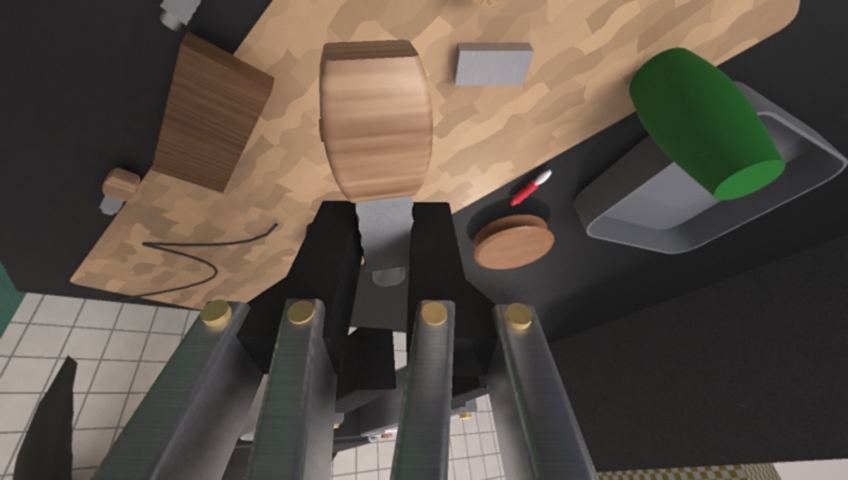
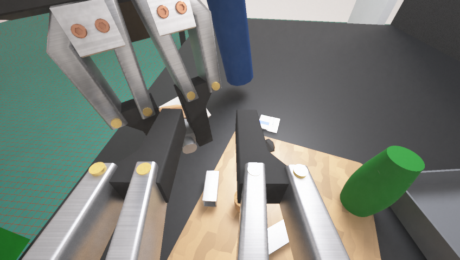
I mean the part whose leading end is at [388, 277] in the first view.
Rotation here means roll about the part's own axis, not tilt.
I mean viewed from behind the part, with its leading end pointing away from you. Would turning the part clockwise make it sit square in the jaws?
Yes
